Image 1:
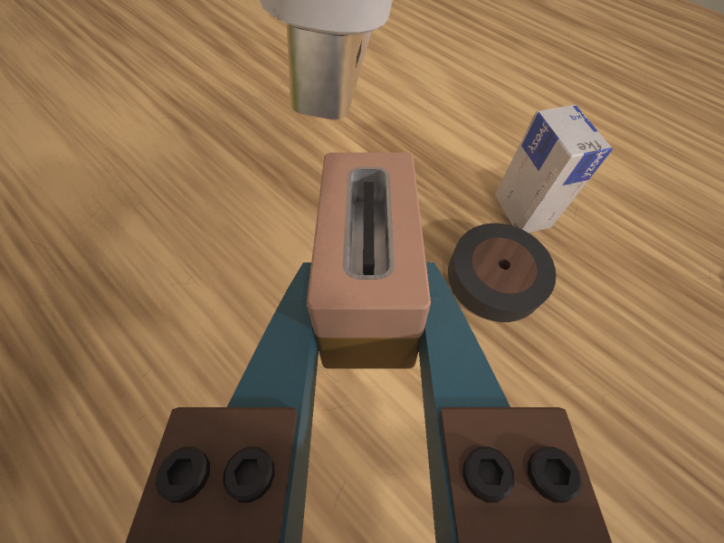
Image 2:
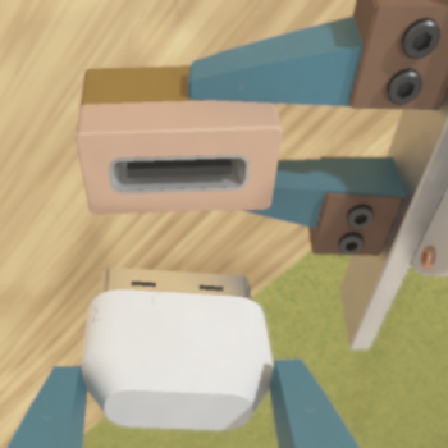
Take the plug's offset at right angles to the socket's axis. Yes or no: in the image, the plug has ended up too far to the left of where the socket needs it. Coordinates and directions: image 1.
Yes

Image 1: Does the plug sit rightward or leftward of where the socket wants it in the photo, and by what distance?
Leftward, 4.0 mm

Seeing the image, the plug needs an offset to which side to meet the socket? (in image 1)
The right

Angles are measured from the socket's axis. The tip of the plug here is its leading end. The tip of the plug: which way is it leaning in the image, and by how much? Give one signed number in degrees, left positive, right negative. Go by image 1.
7°

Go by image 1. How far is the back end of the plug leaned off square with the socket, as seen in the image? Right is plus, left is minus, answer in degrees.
7°

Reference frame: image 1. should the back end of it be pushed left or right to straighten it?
left

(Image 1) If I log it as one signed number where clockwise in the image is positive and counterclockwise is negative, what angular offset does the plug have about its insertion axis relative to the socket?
7°

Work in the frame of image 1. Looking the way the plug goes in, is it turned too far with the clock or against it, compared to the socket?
With it

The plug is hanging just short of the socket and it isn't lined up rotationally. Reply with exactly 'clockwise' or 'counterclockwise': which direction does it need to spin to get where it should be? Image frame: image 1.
counterclockwise

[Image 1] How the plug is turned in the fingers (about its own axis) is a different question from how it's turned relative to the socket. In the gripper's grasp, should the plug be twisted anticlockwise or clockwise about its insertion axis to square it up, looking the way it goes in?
Anticlockwise

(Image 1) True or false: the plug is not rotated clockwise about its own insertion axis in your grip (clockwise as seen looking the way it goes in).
False

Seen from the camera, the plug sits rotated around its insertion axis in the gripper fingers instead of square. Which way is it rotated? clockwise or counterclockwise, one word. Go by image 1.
clockwise

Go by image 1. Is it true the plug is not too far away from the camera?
No
